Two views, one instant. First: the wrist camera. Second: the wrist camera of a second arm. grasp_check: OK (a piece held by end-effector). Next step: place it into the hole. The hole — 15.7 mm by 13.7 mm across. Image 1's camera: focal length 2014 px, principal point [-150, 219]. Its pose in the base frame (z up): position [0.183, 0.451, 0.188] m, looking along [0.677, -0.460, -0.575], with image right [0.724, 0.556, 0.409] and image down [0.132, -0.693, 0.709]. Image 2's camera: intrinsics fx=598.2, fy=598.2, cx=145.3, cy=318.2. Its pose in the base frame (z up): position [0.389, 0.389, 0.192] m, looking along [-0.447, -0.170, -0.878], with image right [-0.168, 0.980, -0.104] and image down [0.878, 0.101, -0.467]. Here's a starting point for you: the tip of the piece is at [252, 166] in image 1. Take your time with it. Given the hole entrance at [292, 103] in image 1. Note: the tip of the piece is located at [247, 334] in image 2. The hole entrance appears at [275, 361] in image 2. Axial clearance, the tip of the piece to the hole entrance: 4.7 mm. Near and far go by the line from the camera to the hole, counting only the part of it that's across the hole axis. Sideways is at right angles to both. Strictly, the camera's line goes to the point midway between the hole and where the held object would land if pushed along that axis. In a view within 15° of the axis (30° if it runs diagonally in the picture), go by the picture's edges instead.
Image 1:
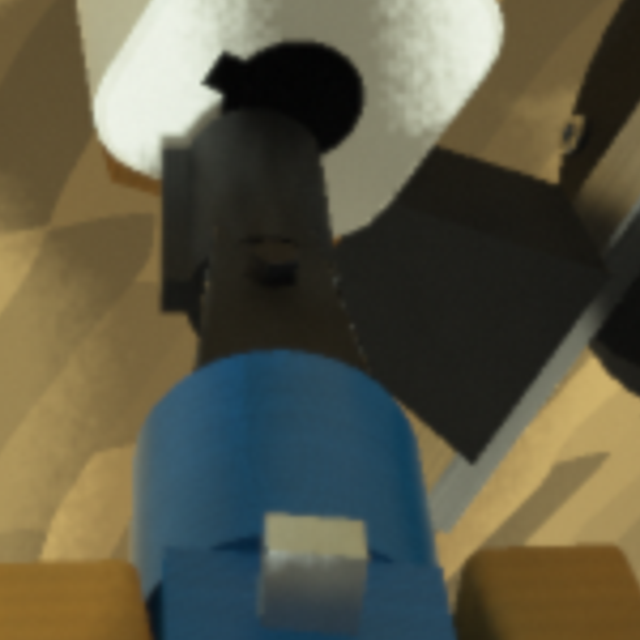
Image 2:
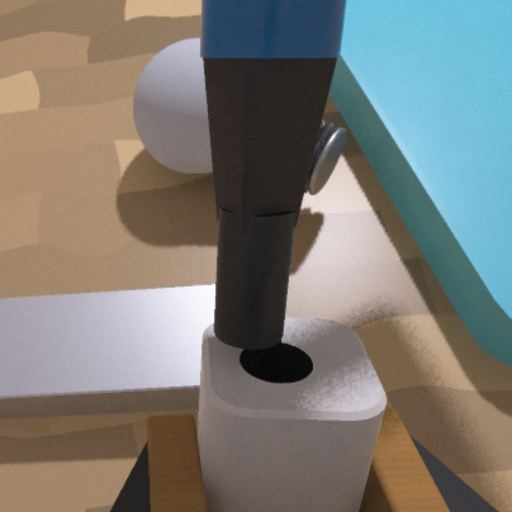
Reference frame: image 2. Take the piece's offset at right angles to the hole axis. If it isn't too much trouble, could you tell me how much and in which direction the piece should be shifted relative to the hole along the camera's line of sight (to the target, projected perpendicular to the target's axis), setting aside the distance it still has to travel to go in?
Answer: 0.9 mm toward the camera
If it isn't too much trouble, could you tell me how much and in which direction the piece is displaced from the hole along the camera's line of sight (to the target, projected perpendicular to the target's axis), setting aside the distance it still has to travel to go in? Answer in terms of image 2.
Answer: 0.9 mm away from the camera
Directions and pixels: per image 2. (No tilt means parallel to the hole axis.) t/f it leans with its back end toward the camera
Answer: false
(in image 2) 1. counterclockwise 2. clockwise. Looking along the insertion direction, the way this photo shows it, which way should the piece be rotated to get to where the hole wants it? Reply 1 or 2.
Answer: 2
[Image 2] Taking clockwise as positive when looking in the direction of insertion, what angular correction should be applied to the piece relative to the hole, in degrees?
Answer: 27°
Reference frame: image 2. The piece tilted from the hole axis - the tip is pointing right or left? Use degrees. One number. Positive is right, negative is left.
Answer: 1
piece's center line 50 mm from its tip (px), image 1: [276, 490]
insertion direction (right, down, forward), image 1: [0.03, -0.55, 0.84]
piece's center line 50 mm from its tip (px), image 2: [269, 39]
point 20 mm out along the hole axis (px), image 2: [287, 265]
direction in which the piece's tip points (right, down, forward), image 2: [0.00, 0.91, 0.41]
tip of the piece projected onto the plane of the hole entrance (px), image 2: [245, 355]
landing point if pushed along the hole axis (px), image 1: [245, 140]
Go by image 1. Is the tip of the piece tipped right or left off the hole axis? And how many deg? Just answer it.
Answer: right, 5 deg
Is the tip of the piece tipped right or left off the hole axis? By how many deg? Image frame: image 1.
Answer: right, 5 deg
